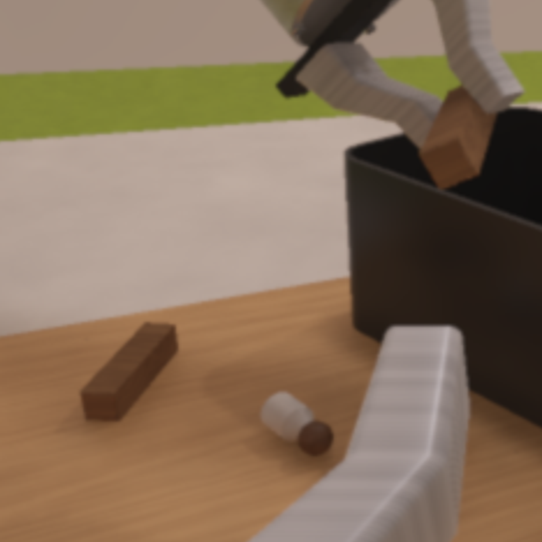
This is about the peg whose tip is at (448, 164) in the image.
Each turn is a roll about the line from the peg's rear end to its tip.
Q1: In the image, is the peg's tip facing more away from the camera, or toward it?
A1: toward
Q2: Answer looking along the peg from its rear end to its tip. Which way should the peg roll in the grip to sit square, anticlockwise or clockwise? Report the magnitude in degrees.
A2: clockwise, 19.3°
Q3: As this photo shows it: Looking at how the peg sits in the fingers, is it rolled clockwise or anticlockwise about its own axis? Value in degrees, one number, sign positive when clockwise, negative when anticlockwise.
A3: +19.3
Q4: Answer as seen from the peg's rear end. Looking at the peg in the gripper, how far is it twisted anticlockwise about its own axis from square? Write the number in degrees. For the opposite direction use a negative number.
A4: +19.3
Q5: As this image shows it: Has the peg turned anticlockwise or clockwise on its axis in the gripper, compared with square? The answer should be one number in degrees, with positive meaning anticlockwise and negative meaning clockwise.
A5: -19.3
